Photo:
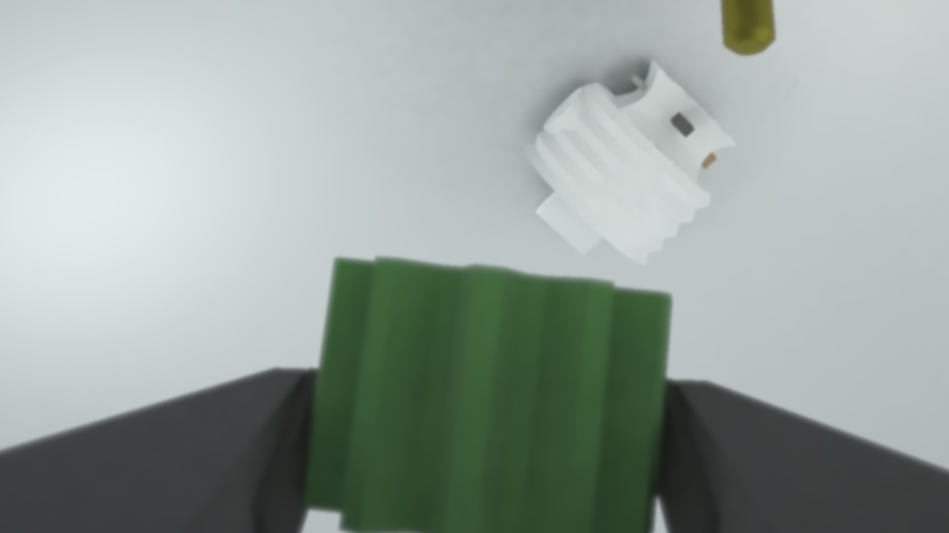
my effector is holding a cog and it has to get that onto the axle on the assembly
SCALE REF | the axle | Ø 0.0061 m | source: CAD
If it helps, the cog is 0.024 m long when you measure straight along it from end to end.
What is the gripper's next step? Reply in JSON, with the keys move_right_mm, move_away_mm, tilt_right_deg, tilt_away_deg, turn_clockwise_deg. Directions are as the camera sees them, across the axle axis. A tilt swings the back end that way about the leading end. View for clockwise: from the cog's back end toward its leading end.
{"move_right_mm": 27.9, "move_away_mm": 5.3, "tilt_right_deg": 6, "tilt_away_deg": -8, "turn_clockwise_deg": 0}

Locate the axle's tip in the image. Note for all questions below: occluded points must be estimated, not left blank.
(749, 47)

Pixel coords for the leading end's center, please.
(504, 280)

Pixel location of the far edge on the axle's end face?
(747, 55)

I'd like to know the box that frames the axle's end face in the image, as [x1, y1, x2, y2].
[731, 39, 767, 55]

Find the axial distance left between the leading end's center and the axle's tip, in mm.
29.2

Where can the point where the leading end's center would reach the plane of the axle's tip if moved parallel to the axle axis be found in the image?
(510, 38)
